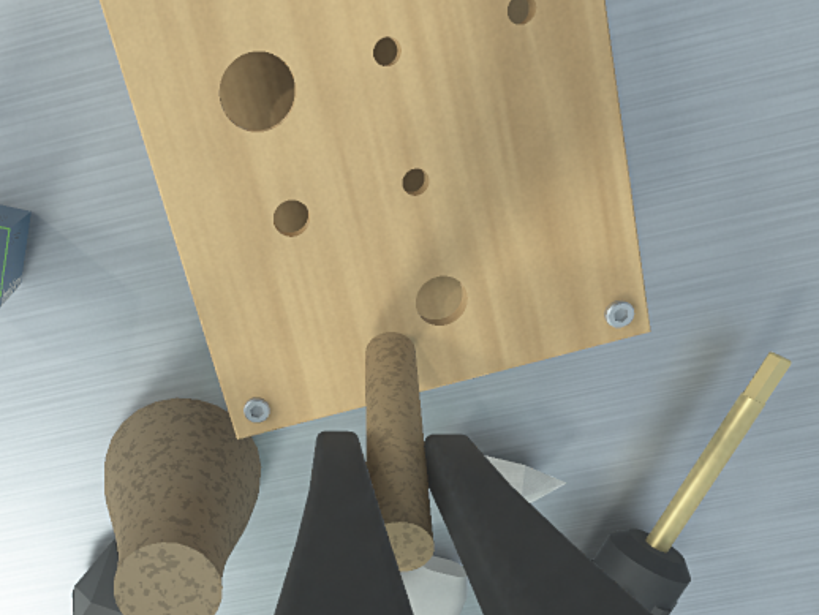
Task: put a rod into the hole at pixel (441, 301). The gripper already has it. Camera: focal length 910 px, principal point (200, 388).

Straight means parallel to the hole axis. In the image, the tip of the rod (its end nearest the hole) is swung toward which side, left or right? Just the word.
right

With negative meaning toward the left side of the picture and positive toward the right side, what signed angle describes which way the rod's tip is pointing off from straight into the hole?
+6°

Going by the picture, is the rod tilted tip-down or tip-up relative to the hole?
tip-up

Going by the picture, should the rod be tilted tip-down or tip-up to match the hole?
tip-down

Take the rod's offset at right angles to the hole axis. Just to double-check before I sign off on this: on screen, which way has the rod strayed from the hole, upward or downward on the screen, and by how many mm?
Downward, 9.1 mm

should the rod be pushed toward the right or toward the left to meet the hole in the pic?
toward the right

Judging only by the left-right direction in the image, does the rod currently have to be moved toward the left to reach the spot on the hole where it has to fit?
No
